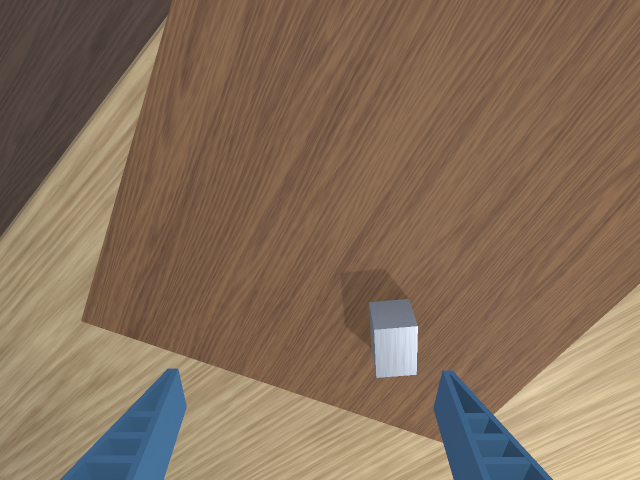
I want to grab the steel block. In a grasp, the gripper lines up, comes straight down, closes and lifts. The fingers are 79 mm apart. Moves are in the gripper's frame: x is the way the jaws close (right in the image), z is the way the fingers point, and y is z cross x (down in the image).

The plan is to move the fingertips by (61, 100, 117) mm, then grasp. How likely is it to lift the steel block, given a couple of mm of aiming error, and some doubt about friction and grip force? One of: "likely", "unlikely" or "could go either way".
likely

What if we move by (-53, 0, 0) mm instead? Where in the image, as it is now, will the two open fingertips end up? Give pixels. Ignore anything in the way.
(9, 387) and (268, 388)

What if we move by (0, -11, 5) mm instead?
(182, 350) and (438, 352)

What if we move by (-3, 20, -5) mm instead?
(178, 442) and (422, 443)

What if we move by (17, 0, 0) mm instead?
(237, 388) and (490, 390)

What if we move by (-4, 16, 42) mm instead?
(207, 332) and (394, 333)

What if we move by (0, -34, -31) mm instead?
(109, 399) and (508, 401)

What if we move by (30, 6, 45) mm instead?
(288, 310) and (476, 312)

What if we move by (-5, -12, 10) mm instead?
(170, 335) and (419, 337)
